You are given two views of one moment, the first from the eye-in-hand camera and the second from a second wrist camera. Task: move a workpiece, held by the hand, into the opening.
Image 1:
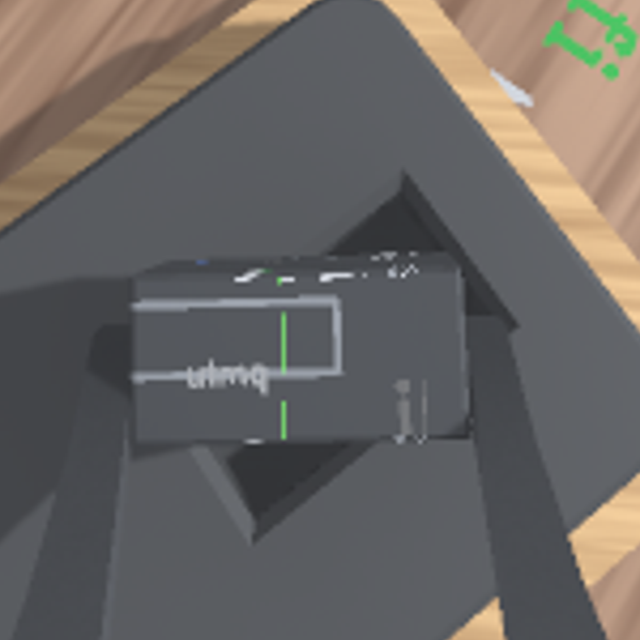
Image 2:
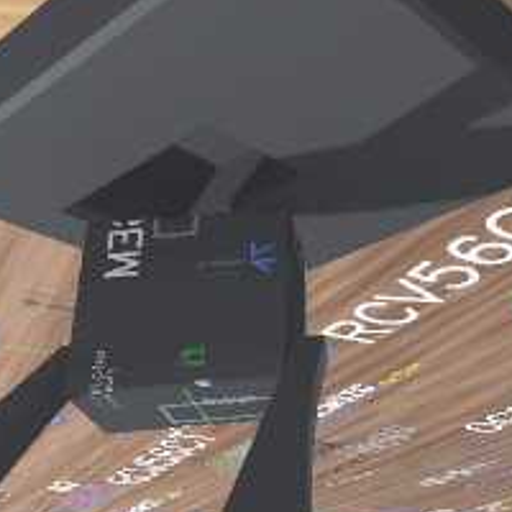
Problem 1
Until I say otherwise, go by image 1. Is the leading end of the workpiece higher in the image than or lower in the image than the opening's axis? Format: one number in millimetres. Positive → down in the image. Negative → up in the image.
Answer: -2.5

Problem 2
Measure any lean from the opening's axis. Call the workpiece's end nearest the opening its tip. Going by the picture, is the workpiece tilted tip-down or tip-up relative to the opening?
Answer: tip-up

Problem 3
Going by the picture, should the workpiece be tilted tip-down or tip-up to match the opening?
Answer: tip-down

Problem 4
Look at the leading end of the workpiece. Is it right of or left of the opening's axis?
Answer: left

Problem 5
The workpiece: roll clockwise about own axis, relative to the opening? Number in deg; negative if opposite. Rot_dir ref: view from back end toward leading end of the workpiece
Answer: 35

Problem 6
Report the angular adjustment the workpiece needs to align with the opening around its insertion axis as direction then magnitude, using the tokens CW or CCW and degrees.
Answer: CCW 35

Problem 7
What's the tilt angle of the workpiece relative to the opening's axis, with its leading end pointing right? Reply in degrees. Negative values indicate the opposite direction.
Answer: 2

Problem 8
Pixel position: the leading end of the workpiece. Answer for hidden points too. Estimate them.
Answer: (311, 326)

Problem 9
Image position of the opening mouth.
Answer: (330, 348)

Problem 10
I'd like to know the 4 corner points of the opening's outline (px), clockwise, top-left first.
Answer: (160, 375), (401, 188), (499, 322), (254, 522)

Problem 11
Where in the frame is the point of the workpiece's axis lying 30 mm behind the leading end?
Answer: (298, 352)

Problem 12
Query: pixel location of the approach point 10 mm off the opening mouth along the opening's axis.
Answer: (330, 347)

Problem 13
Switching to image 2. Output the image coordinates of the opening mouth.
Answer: (187, 197)

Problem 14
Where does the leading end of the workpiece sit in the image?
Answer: (201, 240)

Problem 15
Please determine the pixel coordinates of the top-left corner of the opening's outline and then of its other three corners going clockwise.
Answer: (74, 211), (210, 132), (303, 182), (168, 248)

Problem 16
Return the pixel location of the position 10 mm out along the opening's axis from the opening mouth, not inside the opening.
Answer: (183, 246)

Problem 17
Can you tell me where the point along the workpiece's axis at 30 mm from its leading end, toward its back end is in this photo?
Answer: (191, 390)

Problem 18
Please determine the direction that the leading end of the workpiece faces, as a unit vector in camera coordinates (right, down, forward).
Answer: [-0.08, -0.88, 0.46]

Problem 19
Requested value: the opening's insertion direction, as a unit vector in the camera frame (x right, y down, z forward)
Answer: [-0.05, -0.93, 0.36]

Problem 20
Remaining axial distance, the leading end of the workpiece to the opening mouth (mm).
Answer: 7.6 mm

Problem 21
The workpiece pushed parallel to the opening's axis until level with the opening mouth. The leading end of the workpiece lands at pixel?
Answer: (204, 203)

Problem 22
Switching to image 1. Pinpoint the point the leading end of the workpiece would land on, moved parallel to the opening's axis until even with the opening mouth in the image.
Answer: (312, 328)

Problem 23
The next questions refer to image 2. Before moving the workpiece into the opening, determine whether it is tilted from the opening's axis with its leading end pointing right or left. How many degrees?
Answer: right, 1 degree
